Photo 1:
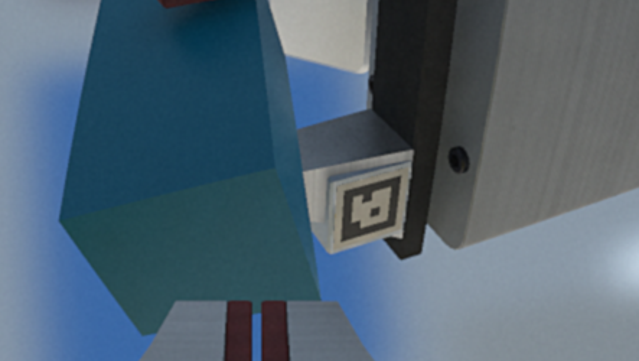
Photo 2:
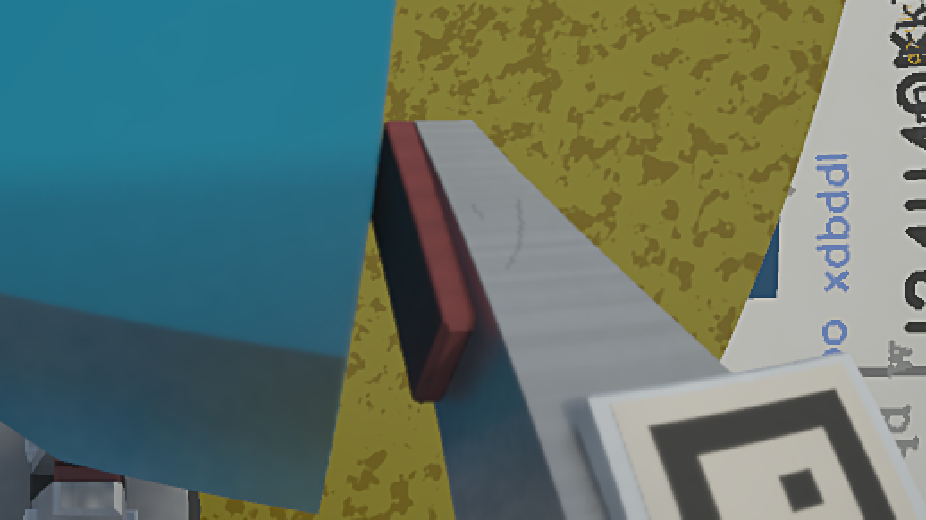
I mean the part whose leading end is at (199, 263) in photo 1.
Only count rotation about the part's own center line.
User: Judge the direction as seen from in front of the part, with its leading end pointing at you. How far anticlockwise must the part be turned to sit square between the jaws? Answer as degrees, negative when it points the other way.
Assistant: -14
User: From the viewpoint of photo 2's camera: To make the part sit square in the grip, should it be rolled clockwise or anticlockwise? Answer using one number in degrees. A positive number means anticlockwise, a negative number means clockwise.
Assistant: +14
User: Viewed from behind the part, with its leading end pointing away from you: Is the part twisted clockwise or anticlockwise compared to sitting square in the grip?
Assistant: Clockwise
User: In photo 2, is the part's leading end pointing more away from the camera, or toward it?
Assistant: Away
